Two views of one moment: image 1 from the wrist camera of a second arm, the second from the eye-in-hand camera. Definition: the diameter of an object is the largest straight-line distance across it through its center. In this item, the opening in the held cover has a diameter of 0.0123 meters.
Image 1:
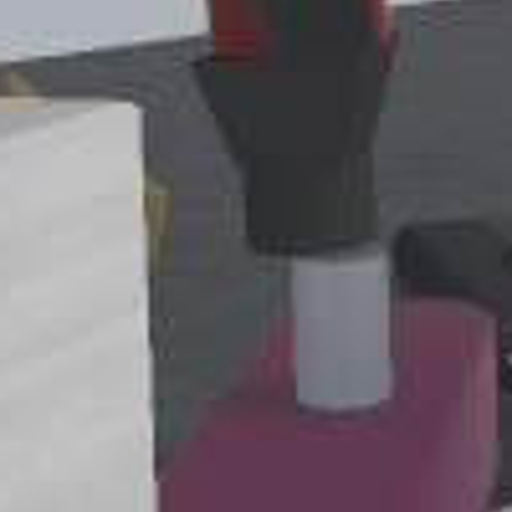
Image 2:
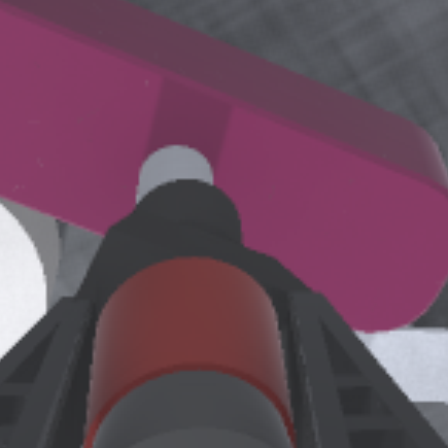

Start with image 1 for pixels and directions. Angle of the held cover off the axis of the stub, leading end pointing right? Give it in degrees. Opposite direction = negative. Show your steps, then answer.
Leading end at [312, 243]
10 mm back along its center line: [307, 163]
If it were straight, that would be at [310, 163]
The difference has a component of 2.6 px left
At about 8.14 px/mm, that's 2.6 / 8.14 = 0.3 mm
Its rear end leans asin(0.3 / 10) = 2° that way, so its leading end points right
=> 2
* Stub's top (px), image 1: [339, 251]
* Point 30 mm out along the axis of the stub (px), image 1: [330, 9]
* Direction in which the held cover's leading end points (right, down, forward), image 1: [0.06, 1.00, 0.02]
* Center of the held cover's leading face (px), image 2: [184, 229]
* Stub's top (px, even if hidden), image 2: [170, 243]
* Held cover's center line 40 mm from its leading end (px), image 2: [189, 433]
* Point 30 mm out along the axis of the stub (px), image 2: [157, 391]
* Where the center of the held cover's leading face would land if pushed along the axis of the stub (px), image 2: [184, 226]
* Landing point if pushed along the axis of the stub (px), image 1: [313, 250]
